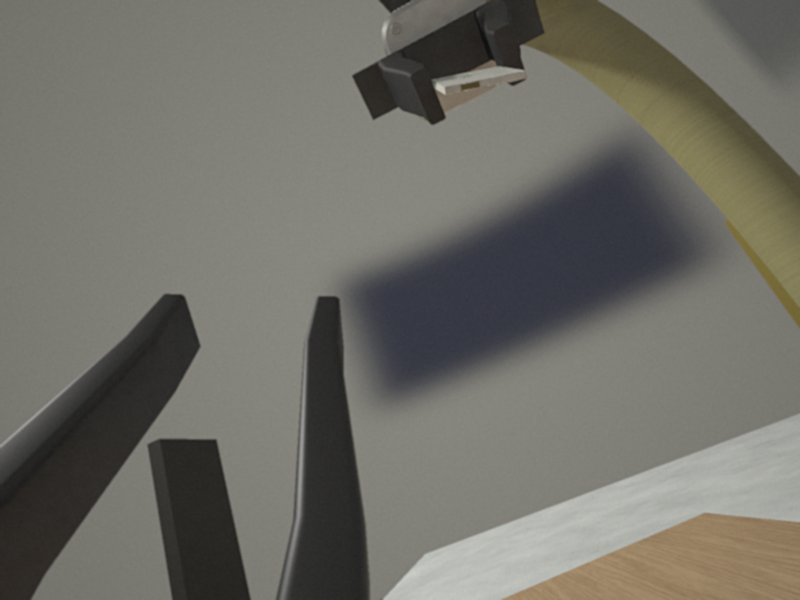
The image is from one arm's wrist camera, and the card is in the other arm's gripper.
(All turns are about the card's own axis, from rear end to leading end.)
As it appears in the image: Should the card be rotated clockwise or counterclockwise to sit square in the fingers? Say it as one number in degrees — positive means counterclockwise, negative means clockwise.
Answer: 15
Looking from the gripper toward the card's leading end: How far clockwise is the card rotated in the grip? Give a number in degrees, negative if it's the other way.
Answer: -15
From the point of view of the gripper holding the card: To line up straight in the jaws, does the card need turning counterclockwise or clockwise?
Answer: clockwise
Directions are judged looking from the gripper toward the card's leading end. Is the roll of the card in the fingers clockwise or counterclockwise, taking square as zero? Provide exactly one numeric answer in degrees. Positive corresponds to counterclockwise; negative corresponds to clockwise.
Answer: 15
